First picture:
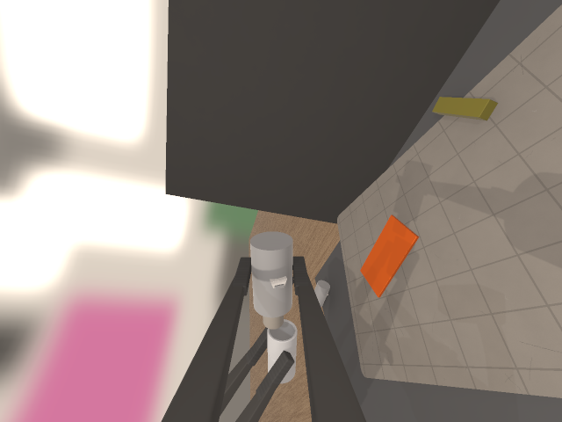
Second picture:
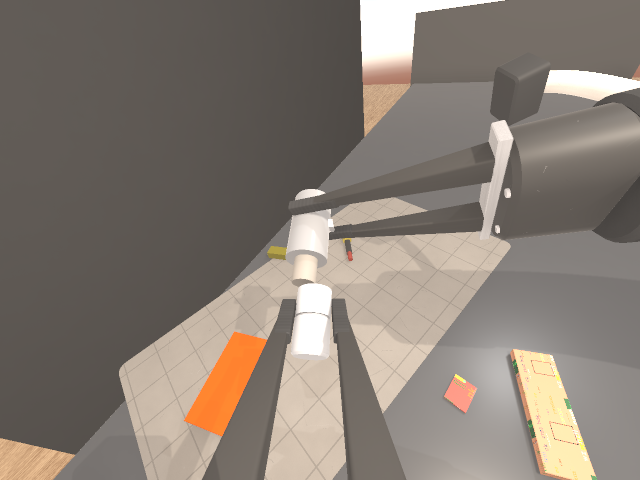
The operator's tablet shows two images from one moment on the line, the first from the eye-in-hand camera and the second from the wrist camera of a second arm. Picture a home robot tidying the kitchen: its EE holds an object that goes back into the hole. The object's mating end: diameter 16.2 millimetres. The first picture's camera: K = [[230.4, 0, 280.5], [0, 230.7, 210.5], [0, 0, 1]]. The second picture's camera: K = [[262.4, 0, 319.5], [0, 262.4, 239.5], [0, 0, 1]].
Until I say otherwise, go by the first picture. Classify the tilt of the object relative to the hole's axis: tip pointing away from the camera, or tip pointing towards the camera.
Away

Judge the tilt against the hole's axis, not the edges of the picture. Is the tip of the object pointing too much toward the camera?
No

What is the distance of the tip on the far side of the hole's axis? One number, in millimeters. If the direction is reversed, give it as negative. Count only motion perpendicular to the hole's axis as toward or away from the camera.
5.6

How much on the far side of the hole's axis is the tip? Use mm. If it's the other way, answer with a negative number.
5.6
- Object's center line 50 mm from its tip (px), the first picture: (272, 265)
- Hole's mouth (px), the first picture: (282, 329)

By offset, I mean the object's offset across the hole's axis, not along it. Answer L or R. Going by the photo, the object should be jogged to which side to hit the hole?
R

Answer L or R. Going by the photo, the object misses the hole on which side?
L
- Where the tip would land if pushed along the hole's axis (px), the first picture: (273, 323)
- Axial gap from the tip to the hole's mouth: 2.4 mm
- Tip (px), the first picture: (273, 321)
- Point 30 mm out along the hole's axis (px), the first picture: (283, 295)
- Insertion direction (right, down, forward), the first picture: [-0.01, 0.96, 0.29]
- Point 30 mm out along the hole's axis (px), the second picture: (318, 251)
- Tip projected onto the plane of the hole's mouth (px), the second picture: (302, 286)
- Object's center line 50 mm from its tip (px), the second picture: (311, 221)
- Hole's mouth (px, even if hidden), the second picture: (315, 290)
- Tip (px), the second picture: (303, 283)
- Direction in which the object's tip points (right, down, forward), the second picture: [-0.08, 0.85, -0.52]
